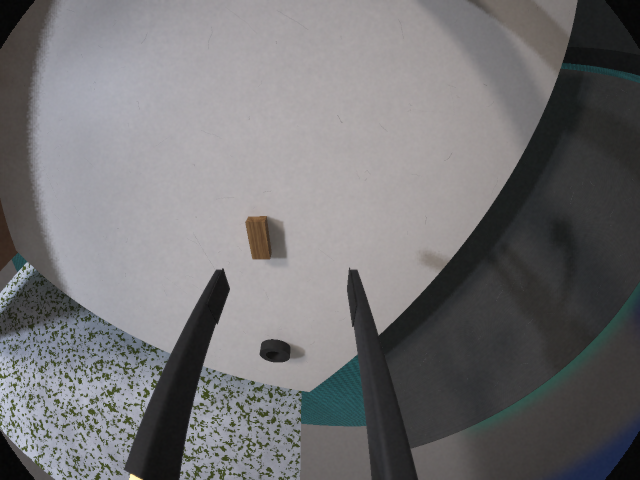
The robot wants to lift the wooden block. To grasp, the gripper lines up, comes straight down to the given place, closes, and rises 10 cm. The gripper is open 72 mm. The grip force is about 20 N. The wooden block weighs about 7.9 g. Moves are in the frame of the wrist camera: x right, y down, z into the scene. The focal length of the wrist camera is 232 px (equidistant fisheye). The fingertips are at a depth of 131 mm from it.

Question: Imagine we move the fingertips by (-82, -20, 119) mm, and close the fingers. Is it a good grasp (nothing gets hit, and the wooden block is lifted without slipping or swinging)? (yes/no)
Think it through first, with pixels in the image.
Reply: Open fingertips: (203, 242) and (260, 242)
Their height above the table: 8 mm
Way in: a finger hits the wooden block at (258, 237).
Answer: no

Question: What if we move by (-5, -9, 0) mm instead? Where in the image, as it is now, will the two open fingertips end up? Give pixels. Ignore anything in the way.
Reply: (219, 262) and (339, 262)

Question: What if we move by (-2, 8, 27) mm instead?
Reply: (239, 283) and (340, 283)

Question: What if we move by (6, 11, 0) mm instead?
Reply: (236, 296) and (357, 296)

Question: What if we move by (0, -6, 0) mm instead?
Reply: (226, 269) and (347, 269)
